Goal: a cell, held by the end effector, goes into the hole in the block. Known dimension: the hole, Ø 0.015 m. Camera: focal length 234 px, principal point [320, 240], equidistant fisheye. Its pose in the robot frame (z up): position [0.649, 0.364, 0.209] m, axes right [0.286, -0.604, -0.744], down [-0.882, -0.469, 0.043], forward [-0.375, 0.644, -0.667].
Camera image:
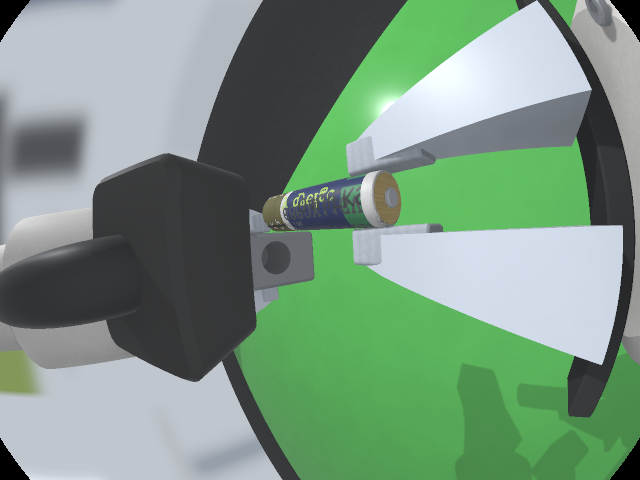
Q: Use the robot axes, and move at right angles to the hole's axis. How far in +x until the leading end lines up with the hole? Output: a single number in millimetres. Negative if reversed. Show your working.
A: Move down in the image ≈ 18.5 mm, along [-0.87, -0.49, -0.03]
Move away from the camera ≈ 3.9 mm, along [0.05, -0.03, -1.00]
x: 18.5 × -0.87 + 3.9 × 0.05 = -15.9 mm
Answer: -15.9
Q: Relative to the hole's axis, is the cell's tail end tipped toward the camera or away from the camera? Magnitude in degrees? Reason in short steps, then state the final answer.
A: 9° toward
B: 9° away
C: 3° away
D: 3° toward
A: If it were straight, the cell would be seen about 30° from end-on
It's seen about 33° from end-on
Its tail end leans 33 - 30 = 3° away from the camera, so its leading end points toward the camera
Answer: C
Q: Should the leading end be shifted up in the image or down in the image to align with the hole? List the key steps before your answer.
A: Leading end at [277, 213], hole at [276, 257]
Gap along the axis ≈ 10.9 mm
Pushed straight in, it lands at [265, 216]
Its miss has a component of 41.8 px up in the image
Scale that way ≈ 2.26 px/mm
Offset = 41.8 / 2.26 = 18.5 mm
Answer: Down
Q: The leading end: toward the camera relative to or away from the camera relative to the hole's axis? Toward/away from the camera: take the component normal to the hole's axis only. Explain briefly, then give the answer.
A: Leading end at [277, 213], hole at [276, 257]
Gap along the axis ≈ 10.9 mm
Pushed straight in, it lands at [265, 216]
Its miss has a component of 7.8 px toward the camera
Scale that way ≈ 2.0 px/mm
Offset = 7.8 / 2.0 = 3.9 mm
Answer: Toward
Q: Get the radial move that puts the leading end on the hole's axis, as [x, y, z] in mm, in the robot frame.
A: [-15.9, -9.3, -4.4]
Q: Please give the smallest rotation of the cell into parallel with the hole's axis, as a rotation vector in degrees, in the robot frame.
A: [-3, -2, 2]
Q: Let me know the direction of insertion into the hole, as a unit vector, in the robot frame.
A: [-0.49, 0.87, -0.05]
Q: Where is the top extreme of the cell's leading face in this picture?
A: [276, 196]
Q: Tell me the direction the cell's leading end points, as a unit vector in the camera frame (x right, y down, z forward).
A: [-0.68, 0.00, 0.73]
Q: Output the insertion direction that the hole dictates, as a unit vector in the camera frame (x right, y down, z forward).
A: [-0.63, 0.02, 0.78]
